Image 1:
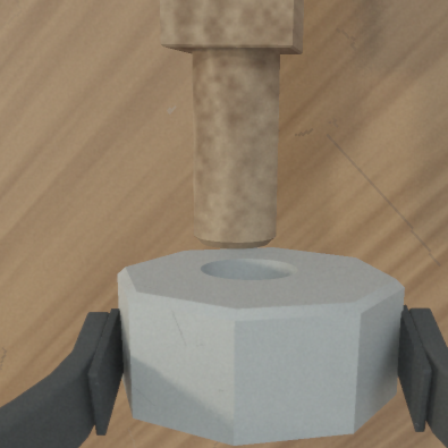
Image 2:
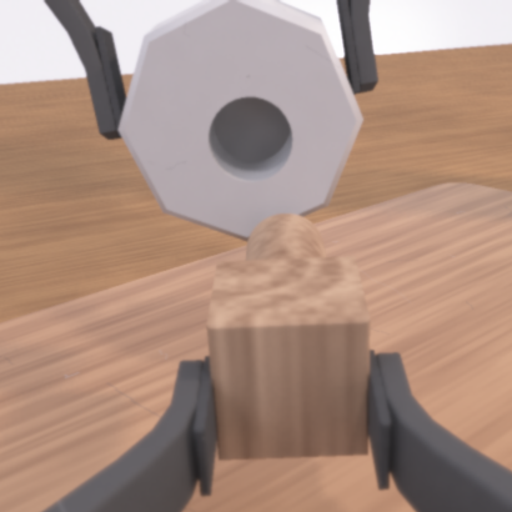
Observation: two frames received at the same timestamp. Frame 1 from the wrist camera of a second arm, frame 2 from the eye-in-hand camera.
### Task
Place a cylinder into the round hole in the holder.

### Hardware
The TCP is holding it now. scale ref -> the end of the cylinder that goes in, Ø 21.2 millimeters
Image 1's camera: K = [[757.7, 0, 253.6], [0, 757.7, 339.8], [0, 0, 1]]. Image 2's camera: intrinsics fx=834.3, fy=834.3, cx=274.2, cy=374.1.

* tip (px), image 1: (235,242)
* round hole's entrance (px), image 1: (249,268)
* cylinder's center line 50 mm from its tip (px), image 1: (236,35)
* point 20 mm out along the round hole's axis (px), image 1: (250,177)
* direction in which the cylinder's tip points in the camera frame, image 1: [-0.01, 0.95, 0.31]
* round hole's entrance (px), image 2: (250,140)
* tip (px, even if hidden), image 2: (285,248)
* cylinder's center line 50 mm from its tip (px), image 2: (288,326)
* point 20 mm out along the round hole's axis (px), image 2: (248,160)
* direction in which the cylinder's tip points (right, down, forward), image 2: [0.00, -0.48, 0.88]
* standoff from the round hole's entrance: 0 mm
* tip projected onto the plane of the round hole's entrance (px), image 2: (285,248)
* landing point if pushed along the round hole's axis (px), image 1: (235,243)

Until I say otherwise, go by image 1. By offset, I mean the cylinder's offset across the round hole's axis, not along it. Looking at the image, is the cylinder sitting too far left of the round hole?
Yes

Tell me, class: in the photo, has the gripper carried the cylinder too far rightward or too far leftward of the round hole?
It has carried it too far leftward.

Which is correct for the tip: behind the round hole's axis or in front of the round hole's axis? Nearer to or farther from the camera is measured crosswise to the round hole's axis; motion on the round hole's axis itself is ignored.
behind

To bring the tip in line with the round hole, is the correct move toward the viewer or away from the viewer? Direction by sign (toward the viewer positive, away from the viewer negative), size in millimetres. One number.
30

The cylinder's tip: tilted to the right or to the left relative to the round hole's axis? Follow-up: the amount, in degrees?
0.0°

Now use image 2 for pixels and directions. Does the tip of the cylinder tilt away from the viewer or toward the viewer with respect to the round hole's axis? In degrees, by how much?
0.0°

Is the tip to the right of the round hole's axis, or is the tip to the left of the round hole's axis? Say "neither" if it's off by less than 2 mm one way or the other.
right

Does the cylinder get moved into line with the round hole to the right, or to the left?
left
